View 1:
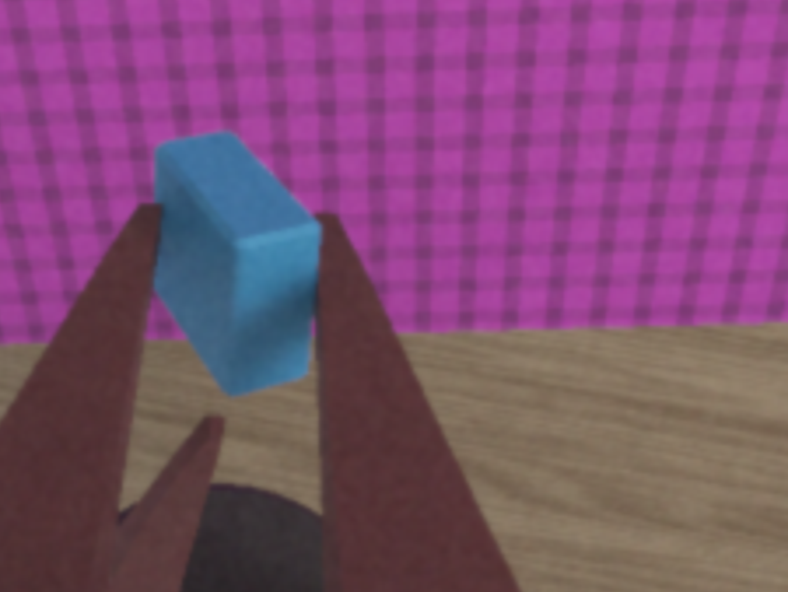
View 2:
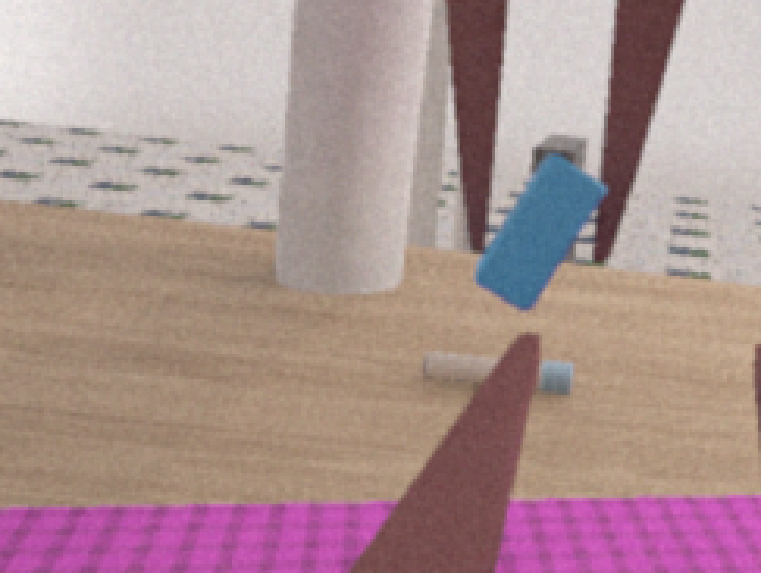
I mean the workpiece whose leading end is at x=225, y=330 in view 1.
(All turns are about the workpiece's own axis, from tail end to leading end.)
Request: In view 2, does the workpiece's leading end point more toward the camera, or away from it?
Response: toward
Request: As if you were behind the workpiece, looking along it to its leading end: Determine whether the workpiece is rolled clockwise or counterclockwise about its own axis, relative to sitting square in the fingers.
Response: counterclockwise
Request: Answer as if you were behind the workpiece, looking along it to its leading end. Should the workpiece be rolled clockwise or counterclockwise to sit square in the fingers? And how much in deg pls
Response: 27° clockwise
